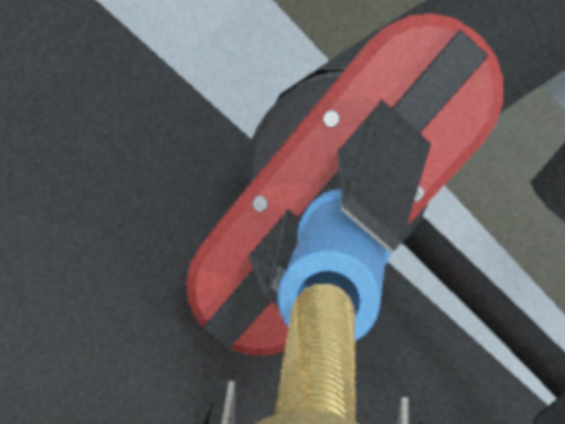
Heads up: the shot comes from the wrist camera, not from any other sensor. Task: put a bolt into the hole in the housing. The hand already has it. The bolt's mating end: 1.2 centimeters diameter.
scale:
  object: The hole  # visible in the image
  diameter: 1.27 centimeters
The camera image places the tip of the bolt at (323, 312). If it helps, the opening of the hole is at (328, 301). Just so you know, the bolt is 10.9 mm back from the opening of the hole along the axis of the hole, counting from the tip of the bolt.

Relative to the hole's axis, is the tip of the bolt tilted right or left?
left
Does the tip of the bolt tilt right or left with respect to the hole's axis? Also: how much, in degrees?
left, 4 degrees
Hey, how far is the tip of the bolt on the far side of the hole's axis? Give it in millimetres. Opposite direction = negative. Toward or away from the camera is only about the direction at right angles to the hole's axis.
-1.5
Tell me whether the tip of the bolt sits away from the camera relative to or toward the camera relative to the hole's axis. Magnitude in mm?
toward, 1.5 mm
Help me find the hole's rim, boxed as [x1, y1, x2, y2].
[296, 270, 360, 330]
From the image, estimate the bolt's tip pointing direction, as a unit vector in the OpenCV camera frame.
[0.11, -0.41, 0.91]
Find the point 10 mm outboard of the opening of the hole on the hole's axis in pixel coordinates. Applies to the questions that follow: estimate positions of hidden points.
(323, 318)
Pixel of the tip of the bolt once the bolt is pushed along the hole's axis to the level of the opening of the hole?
(328, 293)
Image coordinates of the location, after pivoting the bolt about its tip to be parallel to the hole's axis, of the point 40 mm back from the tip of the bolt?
(297, 406)
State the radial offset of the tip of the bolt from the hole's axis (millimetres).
1.6 mm
